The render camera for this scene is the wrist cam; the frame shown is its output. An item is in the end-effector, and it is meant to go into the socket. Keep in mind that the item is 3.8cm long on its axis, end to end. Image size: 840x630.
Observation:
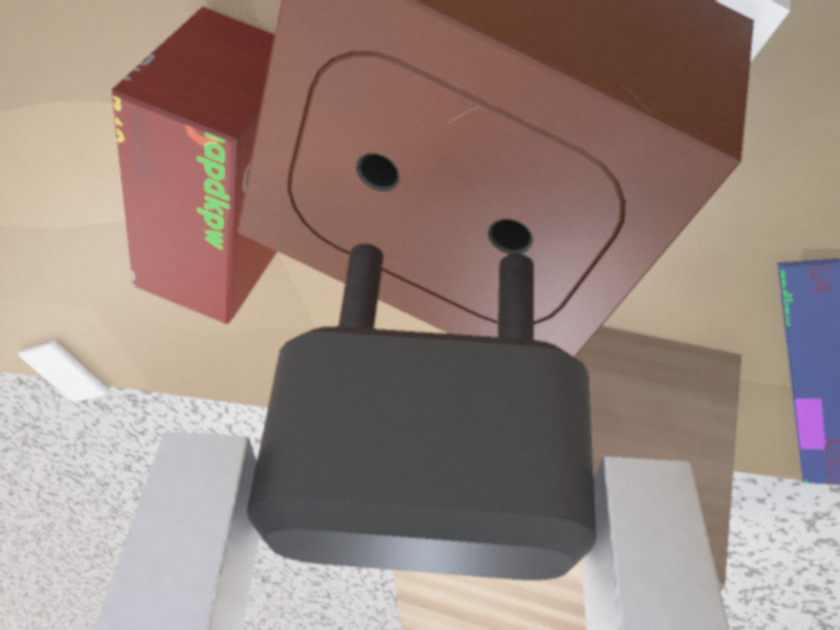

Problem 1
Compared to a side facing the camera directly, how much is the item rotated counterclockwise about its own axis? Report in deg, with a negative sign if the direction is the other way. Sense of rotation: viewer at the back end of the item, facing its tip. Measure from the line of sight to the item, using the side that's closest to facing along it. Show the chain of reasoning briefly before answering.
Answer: Across its tip, its midline runs from (350, 250) to (533, 262)
Square to the camera, that would run from (350, 249) to (532, 263)
So it's rolled about 1° counterclockwise
Answer: 1

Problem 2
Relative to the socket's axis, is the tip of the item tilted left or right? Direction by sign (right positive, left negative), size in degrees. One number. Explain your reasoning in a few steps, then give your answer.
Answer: Tip at (441, 256)
30 mm back along its center line: (424, 480)
If it were straight, that would be at (355, 446)
The difference has a component of 78.3 px right
At about 9.58 px/mm, that's 78.3 / 9.58 = 8.2 mm
Its back end leans asin(8.2 / 30) = 16° that way, so its tip points left
Answer: -16

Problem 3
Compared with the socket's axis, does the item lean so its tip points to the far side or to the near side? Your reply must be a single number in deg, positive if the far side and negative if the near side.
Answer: -5

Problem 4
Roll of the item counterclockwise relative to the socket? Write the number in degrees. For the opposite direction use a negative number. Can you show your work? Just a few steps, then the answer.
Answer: Across its tip, its midline runs from (350, 250) to (533, 262)
Matched to the socket, that would run from (352, 234) to (526, 277)
So it's rolled about 16° counterclockwise
Answer: 16

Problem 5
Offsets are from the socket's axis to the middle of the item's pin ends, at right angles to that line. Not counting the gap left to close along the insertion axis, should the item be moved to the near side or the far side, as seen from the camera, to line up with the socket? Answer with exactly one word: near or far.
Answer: near

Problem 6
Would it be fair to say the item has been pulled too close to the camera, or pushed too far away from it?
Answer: pushed

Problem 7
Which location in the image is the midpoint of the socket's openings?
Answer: (444, 204)

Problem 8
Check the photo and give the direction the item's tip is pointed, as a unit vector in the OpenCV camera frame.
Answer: [0.08, -0.83, 0.55]

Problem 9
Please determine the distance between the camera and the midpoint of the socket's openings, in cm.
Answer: 10.3 cm

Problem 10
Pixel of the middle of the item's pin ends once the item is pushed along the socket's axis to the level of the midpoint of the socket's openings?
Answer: (454, 227)
